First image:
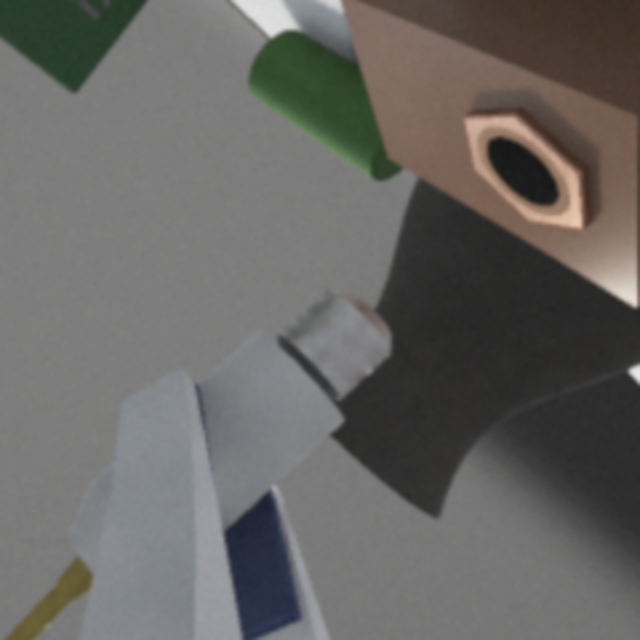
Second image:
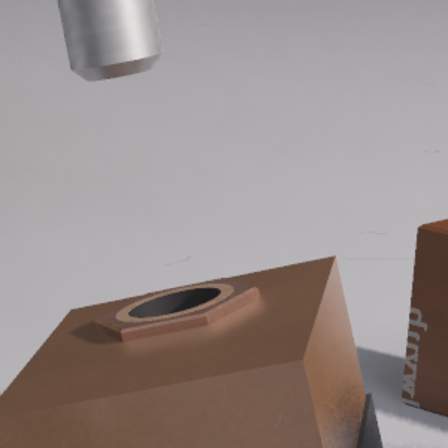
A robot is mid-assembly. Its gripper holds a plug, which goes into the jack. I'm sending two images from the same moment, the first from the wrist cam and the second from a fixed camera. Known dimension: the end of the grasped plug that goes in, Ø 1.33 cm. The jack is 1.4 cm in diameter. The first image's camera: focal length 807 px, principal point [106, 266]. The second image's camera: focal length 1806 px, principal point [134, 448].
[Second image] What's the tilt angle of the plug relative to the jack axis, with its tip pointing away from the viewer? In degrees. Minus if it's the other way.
-2
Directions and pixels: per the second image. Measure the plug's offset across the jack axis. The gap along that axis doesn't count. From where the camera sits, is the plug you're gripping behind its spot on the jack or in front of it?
Behind
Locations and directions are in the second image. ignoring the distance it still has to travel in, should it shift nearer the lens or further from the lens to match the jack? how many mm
nearer the lens, 2.5 mm
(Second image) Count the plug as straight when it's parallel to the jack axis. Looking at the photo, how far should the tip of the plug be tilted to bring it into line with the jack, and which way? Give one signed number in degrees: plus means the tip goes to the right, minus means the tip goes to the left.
3°
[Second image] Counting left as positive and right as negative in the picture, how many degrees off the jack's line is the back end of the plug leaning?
-3°
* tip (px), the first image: [366, 313]
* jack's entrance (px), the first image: [521, 171]
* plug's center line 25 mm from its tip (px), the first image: [245, 424]
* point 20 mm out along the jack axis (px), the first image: [422, 252]
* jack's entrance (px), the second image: [174, 302]
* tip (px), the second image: [119, 75]
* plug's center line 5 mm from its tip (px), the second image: [112, 39]
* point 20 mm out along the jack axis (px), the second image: [141, 169]
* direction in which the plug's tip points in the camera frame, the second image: [0.19, 0.95, 0.26]
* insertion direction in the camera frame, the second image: [0.24, 0.93, 0.28]
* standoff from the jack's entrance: 33.3 mm
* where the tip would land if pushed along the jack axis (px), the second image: [174, 299]
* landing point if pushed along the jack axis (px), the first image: [534, 177]
